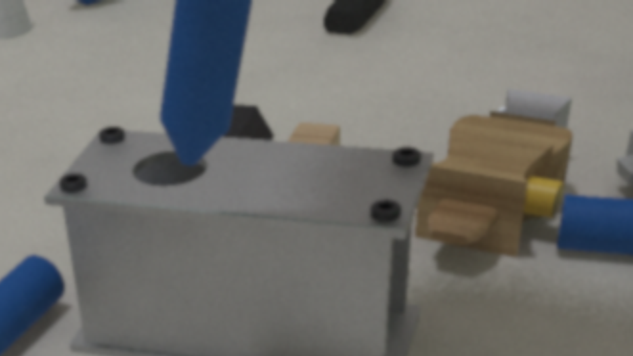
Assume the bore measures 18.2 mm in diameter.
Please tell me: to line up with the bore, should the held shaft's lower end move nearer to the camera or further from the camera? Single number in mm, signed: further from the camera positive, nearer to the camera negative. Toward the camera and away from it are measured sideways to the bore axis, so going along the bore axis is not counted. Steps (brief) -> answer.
Lower end at [188, 161], bore at [169, 168]
Gap along the axis ≈ 16.0 mm
Pushed straight in, it lands at [193, 228]
Its miss has a component of 62.2 px nearer to the camera
Scale that way ≈ 2.09 px/mm
Offset = 62.2 / 2.09 = 29.8 mm
Final answer: 29.8

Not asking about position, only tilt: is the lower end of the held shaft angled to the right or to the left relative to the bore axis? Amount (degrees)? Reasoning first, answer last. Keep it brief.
Lower end at [188, 161]
30 mm back along its center line: [210, 18]
If it were straight, that would be at [177, 17]
The difference has a component of 33.3 px to the right
At about 5.18 px/mm, that's 33.3 / 5.18 = 6.4 mm
Its back end leans asin(6.4 / 30) = 12° that way, so its lower end points to the left
Final answer: Left, 12 degrees

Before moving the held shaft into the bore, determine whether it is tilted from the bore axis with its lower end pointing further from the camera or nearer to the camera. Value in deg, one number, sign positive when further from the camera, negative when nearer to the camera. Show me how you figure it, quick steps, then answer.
If it were straight, the held shaft would be seen about 64° from end-on
It's seen about 64° from end-on
Its back end leans 64 - 64 = 0°
Final answer: 0
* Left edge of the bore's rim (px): [132, 171]
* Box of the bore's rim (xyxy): [132, 150, 207, 186]
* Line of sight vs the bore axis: 63 degrees
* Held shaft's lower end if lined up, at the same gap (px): [164, 104]
